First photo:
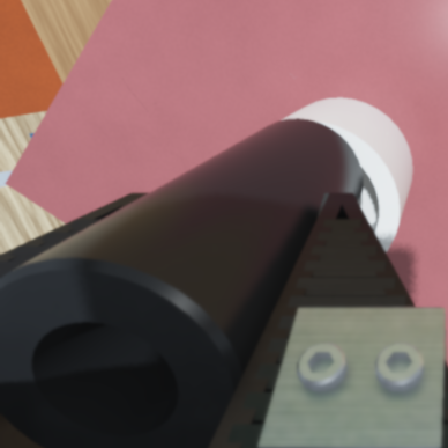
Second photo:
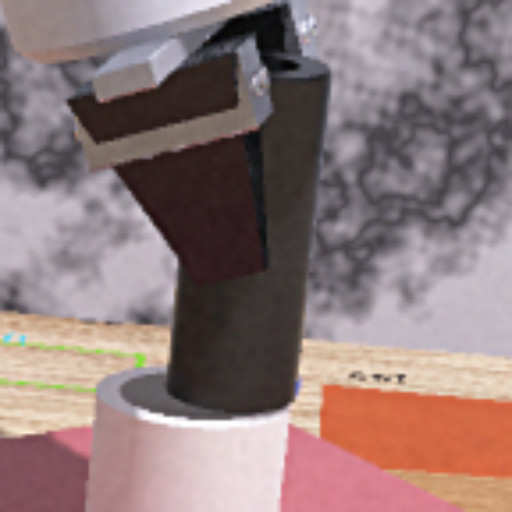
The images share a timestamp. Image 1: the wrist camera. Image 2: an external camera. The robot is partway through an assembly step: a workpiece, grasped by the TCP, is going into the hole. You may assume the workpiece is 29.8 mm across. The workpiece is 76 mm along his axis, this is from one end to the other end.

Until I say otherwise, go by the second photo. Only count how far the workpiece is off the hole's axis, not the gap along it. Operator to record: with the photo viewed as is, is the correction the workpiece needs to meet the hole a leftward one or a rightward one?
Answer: Leftward
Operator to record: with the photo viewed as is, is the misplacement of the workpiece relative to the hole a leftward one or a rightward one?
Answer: Rightward
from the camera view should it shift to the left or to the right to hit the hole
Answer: to the left
